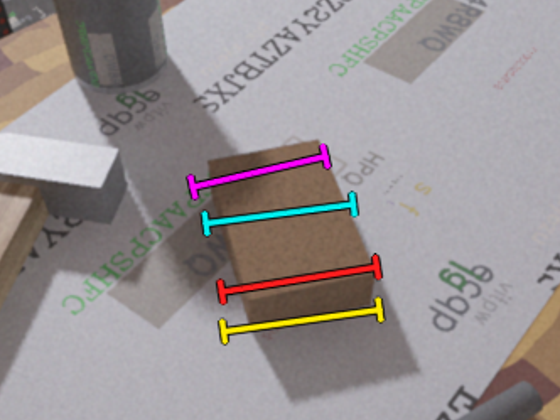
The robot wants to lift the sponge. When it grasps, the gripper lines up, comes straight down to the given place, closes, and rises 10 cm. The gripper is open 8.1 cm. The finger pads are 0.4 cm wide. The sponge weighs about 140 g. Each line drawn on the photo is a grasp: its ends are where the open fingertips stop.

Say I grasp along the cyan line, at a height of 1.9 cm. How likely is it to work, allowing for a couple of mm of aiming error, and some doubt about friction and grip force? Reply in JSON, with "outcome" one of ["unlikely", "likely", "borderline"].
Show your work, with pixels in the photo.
Open fingertips: [205, 223] and [353, 204]
Way in: clear.
The fingers overlap it by 0.9 cm from their tips.
Width at the pads: 6.5 cm
Once gripped, the pads press on it about 5° from head-on.
Weight: about 140 g
Center of mass: [286, 230], 0.8 cm horizontally from the middle of where it's gripped
The pads can hold that.
Answer: {"outcome": "likely"}
